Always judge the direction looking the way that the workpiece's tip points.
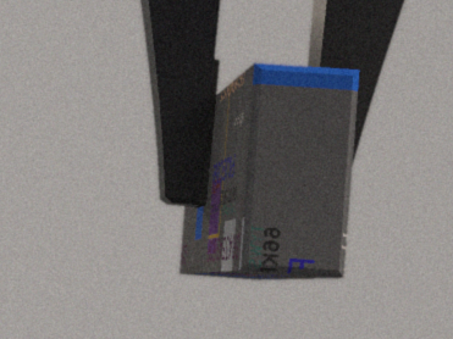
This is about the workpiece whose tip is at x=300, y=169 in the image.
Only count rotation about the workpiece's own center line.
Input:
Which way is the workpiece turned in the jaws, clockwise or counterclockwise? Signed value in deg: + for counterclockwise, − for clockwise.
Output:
-1
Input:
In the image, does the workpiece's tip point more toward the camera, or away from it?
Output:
Toward
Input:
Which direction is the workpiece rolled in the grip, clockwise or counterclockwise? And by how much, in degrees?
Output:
Clockwise, 1 deg
